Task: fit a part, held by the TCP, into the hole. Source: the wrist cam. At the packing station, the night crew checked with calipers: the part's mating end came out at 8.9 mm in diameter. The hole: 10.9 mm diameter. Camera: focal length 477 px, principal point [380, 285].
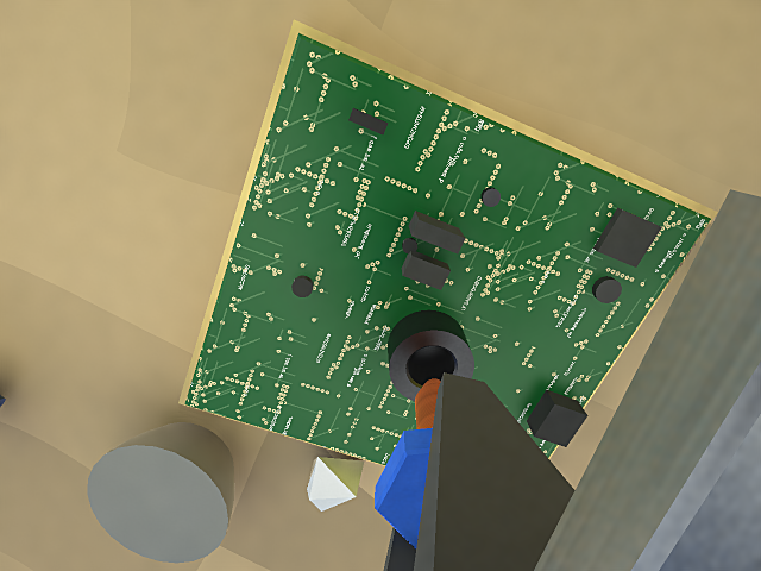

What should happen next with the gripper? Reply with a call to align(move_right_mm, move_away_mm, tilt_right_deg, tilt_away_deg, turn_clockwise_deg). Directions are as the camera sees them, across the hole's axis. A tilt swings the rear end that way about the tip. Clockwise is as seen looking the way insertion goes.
align(0.5, -0.7, 2, 2, 0)
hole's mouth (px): [431, 368]
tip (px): [433, 387]
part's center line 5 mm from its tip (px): [436, 401]
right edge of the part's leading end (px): [443, 385]
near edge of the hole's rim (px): [427, 348]
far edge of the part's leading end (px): [435, 396]
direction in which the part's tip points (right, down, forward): [0.02, -0.36, 0.93]
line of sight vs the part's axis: 33 deg
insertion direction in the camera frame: [-0.02, -0.38, 0.92]
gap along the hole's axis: 6.6 mm
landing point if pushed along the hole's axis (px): [430, 371]
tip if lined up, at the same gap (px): [435, 384]
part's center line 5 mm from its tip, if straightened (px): [436, 401]
